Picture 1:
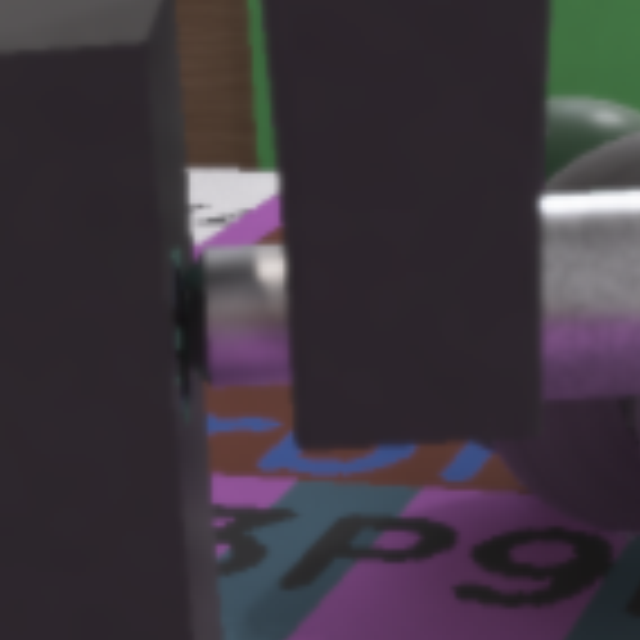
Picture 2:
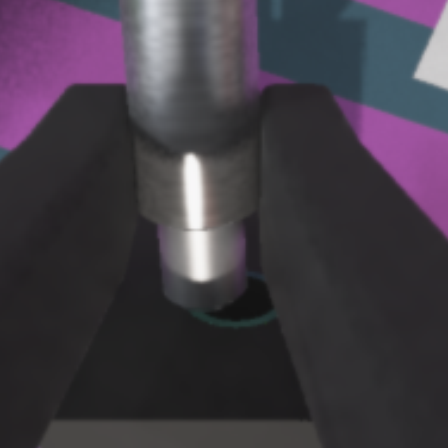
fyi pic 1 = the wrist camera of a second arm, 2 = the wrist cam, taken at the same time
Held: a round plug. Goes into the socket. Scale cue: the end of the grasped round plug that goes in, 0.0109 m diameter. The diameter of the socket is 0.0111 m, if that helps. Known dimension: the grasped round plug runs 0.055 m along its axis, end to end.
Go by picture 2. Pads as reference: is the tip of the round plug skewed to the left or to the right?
Right

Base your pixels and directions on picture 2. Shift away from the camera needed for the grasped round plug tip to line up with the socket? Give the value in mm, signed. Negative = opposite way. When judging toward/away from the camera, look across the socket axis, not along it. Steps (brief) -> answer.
Picture 2: tip at [205, 296], socket at [236, 297]
Picture 1: tip at [188, 319], socket at [181, 336]
Let g be the gap along the axis, d the offset away from picture 2's camera, and s the offset to the right in picture 2
s ≈ -4.0 mm
In picture 2 it looks 0.2 mm out along the axis: 0.84 g + 0.54 d + 0.01 s = 0.2
In picture 1 it looks -1.3 mm across the axis (down is positive): 0.96 d + 0.29 s = -1.3
Solving: g = 0.4 mm, d = -0.1 mm
Final answer: 0.1

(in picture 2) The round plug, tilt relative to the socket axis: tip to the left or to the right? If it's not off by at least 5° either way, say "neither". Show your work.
Tip at [205, 296]
30 mm back along its center line: [192, 78]
If it were straight, that would be at [202, 79]
The difference has a component of 10.4 px to the left
At about 8.4 px/mm, that's 10.4 / 8.4 = 1.2 mm
Its rear end leans asin(1.2 / 30) = 2° that way, so its tip points to the right
Final answer: neither

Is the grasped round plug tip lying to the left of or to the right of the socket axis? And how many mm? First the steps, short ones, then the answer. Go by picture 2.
Tip at [205, 296], socket at [236, 297]
Gap along the axis ≈ 0.3 mm
Pushed straight in, it lands at [205, 298]
Its miss has a component of 30.6 px to the left
Scale that way ≈ 7.63 px/mm
Offset = 30.6 / 7.63 = 4.0 mm
Final answer: 4.0 mm left
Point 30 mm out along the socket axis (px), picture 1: [562, 312]
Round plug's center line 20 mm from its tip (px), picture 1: [436, 305]
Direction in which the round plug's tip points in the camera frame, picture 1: [-1.00, 0.05, 0.04]
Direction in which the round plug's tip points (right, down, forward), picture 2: [0.04, 0.93, 0.36]
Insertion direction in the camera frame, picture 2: [0.00, 0.93, 0.37]
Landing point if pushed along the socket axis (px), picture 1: [184, 319]
